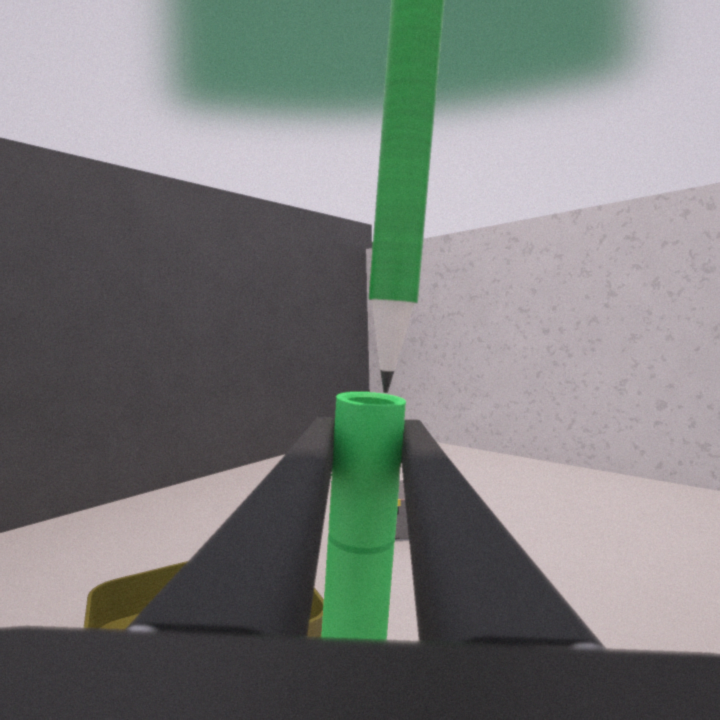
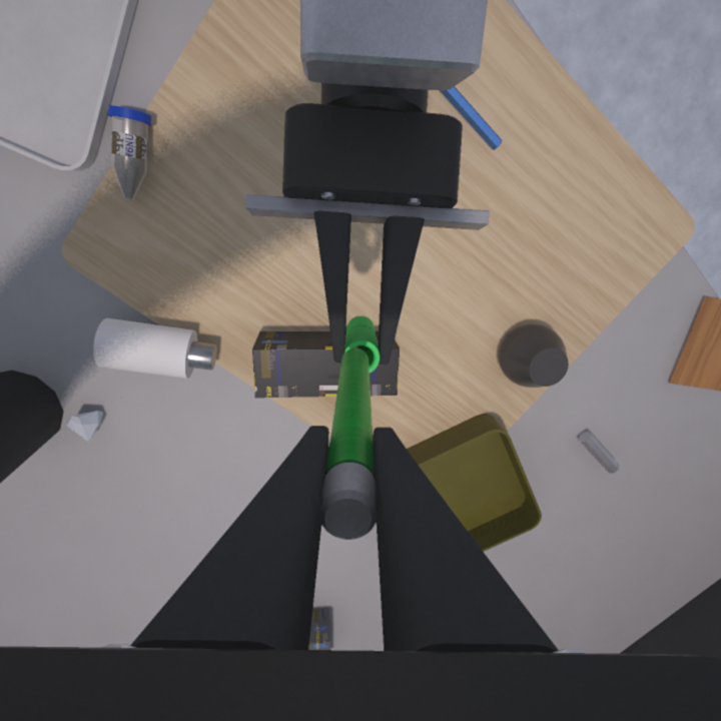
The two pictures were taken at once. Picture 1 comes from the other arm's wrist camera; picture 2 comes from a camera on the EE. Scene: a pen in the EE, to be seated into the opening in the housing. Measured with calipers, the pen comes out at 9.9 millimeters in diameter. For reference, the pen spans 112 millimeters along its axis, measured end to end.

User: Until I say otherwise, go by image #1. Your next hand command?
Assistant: Move the pen 0.29 cm to the left and 0.45 cm further from the camera. Then guide it straight in.
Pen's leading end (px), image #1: (385, 392)
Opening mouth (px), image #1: (371, 398)
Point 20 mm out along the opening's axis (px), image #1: (378, 303)
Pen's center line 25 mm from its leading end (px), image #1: (395, 267)
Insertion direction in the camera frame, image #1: [-0.07, 0.99, 0.11]
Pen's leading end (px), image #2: (355, 348)
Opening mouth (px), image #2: (361, 357)
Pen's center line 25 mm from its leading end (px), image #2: (354, 366)
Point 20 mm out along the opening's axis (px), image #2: (362, 372)
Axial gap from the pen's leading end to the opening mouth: 0.23 cm
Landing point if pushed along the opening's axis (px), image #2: (355, 346)
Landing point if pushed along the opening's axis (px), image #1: (384, 403)
